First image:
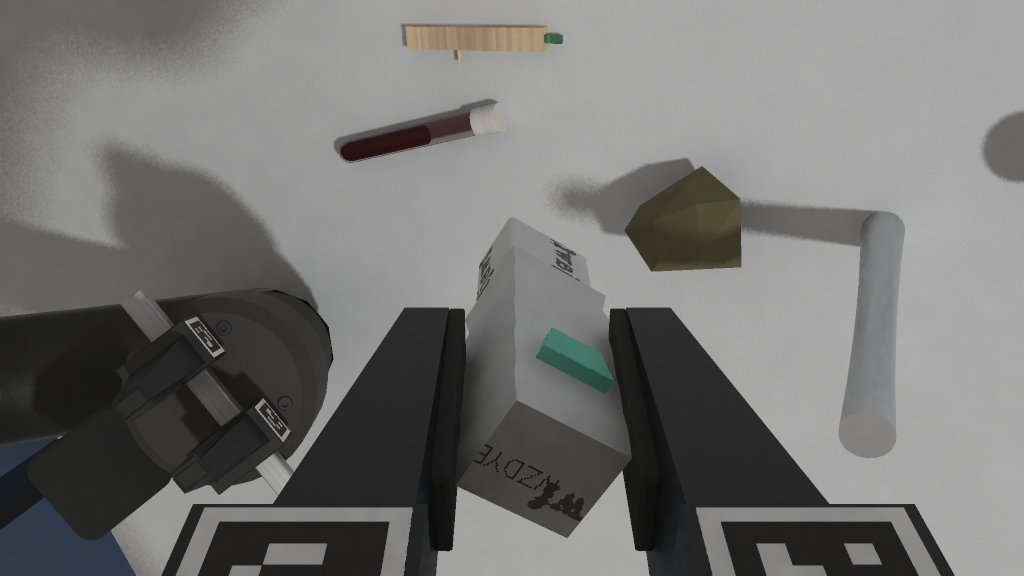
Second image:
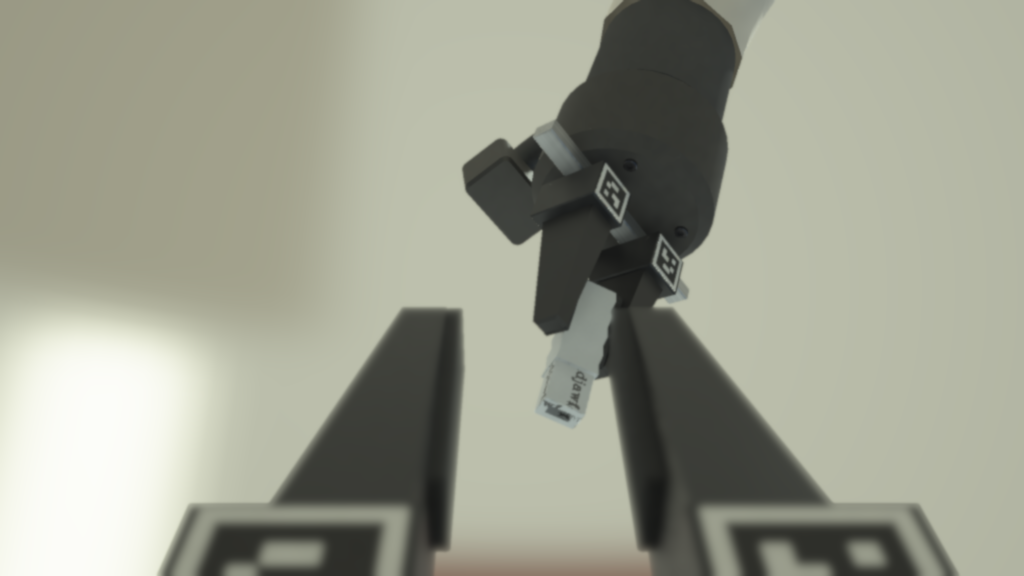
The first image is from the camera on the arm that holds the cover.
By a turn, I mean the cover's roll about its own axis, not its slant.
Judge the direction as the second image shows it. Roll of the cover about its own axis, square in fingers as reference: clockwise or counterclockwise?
Counterclockwise
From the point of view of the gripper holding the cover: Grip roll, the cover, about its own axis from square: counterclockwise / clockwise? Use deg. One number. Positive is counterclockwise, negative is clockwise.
-31
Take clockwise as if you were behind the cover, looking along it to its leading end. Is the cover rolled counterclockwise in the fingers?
No
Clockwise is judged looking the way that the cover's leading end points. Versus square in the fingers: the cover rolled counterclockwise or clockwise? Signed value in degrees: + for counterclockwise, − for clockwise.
-31
